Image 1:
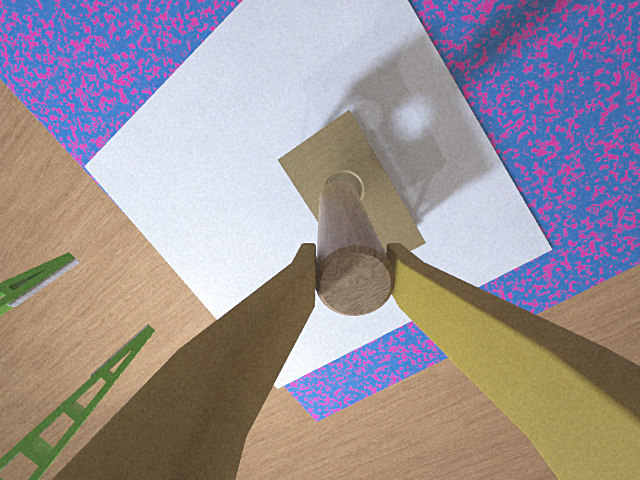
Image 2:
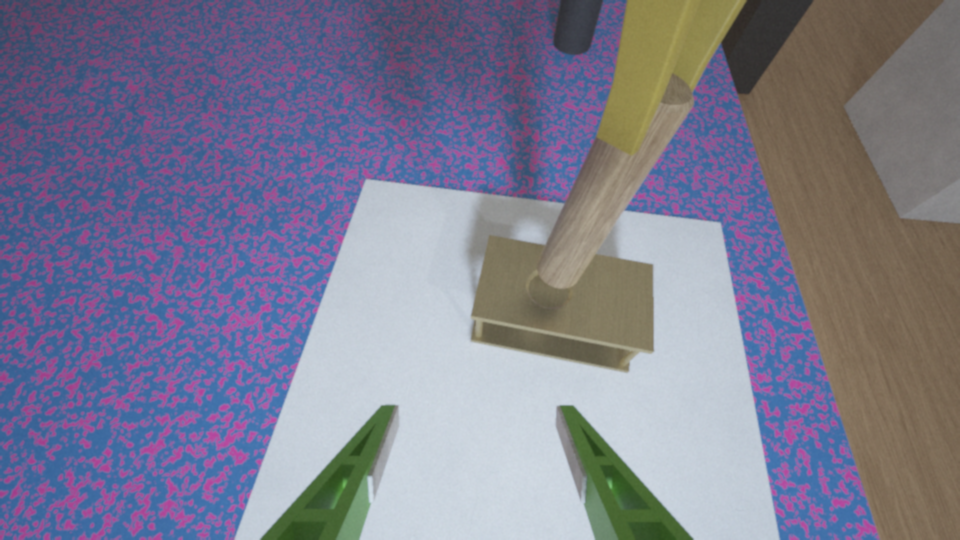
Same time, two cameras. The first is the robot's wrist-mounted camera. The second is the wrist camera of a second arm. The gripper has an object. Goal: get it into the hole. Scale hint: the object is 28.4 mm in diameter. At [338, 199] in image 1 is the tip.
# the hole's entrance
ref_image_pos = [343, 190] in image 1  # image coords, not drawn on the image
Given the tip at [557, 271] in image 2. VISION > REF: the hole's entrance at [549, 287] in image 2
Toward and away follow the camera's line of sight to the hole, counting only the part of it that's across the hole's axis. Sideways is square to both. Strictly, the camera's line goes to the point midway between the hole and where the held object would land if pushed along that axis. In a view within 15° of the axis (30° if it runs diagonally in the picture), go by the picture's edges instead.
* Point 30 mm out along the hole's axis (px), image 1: [341, 197]
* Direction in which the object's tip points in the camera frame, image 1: [0.01, -0.36, 0.93]
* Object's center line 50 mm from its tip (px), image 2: [585, 220]
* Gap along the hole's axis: 27 mm
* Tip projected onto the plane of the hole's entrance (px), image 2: [549, 290]
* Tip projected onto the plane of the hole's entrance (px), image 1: [341, 192]

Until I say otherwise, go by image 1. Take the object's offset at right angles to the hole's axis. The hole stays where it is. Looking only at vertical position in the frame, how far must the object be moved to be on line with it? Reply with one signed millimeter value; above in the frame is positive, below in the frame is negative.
+2 mm

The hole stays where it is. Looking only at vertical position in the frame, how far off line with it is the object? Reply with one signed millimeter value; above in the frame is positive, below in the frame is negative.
-2 mm

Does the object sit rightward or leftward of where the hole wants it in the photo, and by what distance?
Leftward, 2 mm

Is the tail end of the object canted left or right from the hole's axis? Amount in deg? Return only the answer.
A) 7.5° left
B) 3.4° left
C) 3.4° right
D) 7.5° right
D

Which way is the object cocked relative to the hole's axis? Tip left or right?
Left

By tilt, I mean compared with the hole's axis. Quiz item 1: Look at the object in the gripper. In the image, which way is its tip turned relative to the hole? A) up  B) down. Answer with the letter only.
A

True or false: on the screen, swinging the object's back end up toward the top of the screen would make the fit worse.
False
